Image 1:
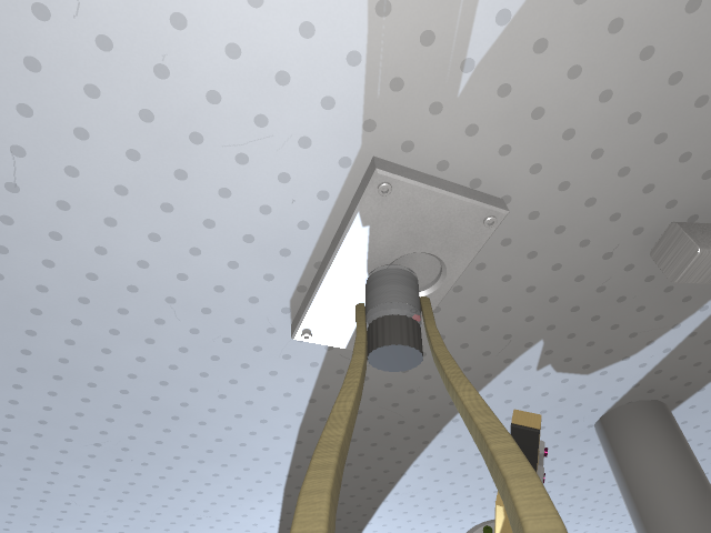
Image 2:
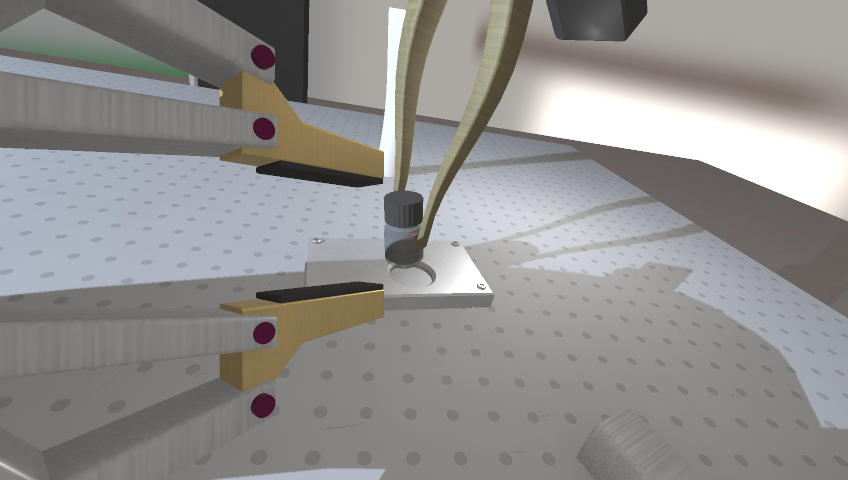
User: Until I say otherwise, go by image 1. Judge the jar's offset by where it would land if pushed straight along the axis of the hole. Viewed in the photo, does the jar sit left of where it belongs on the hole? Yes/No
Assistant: Yes
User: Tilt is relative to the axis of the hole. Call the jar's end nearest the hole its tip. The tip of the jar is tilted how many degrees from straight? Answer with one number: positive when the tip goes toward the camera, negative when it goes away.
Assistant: +5°
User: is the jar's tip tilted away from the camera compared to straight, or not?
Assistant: no
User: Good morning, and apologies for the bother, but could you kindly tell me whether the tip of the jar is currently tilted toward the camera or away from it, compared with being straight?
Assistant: Toward
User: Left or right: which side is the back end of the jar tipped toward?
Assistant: Left
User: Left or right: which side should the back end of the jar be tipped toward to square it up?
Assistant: Right
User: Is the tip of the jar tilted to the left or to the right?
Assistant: The tip is tilted to the right.
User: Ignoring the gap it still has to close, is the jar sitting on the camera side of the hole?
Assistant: Yes
